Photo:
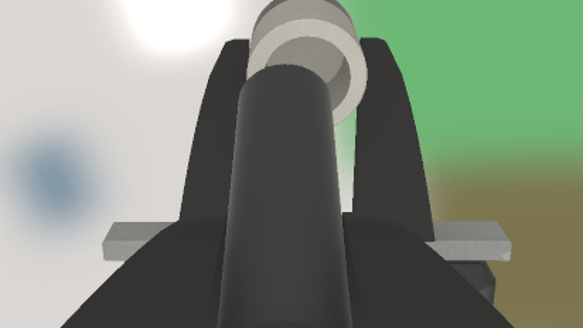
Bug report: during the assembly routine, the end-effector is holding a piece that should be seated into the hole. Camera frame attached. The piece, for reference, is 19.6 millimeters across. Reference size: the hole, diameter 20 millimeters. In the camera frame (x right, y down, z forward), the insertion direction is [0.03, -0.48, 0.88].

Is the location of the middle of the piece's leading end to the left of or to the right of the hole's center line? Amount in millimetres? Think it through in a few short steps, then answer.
Tip at x=284, y=100, hole at x=306, y=79
Gap along the axis ≈ 12.0 mm
Pushed straight in, it lands at x=284, y=80
Its miss has a component of 21.9 px to the left
Scale that way ≈ 4.4 px/mm
Offset = 21.9 / 4.4 = 5.0 mm
Answer: 5.0 mm left
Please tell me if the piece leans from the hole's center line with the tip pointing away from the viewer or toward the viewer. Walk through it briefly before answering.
Tip at x=284, y=100
50 mm back along its center line: x=284, y=280
If it were straight, that would be at x=285, y=226
The difference has a component of 58.3 px away from the viewer
At about 5.41 px/mm, that's 58.3 / 5.41 = 10.8 mm
Its rear end leans asin(10.8 / 50) = 12° that way, so its tip points toward the viewer
Answer: Toward
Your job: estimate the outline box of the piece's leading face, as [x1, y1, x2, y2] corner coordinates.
[246, 66, 323, 130]
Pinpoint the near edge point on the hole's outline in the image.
x=305, y=36
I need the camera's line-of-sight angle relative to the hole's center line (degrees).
20
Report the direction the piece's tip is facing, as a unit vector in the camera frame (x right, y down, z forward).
[0.03, -0.66, 0.75]
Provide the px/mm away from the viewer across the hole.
4.2
